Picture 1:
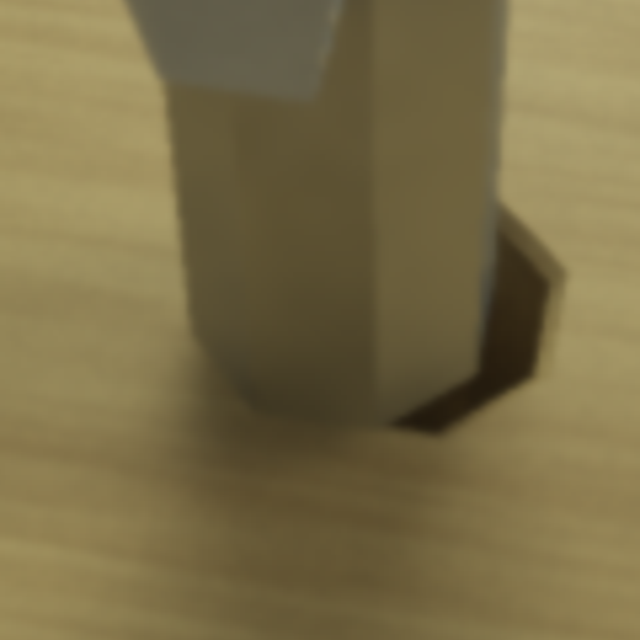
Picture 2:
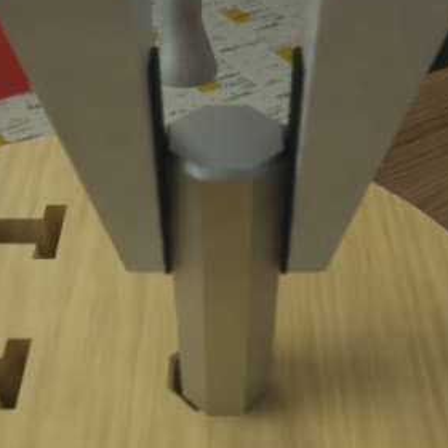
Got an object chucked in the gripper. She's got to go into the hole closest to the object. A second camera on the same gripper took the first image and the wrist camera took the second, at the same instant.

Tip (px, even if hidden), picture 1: (343, 315)
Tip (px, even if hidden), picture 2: (225, 383)
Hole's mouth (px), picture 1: (400, 298)
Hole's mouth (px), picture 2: (215, 372)
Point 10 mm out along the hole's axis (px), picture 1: (403, 197)
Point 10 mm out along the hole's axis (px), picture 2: (214, 342)
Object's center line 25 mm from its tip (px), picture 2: (225, 303)
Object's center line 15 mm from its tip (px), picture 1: (339, 159)
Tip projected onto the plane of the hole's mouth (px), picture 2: (225, 384)

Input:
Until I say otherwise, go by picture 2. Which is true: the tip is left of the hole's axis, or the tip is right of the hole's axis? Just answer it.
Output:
Right

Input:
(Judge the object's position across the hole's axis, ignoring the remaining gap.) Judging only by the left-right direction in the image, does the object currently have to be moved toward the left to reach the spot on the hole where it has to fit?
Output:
Yes

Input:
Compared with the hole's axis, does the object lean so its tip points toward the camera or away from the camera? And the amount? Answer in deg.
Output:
1 degree away

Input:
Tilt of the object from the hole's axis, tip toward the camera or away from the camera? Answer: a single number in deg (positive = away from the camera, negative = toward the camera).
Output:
1
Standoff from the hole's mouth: 0 mm
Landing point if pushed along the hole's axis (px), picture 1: (343, 318)

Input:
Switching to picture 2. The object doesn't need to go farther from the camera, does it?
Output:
Yes, it does.

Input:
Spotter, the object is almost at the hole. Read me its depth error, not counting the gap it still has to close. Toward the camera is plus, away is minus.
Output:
+3 mm
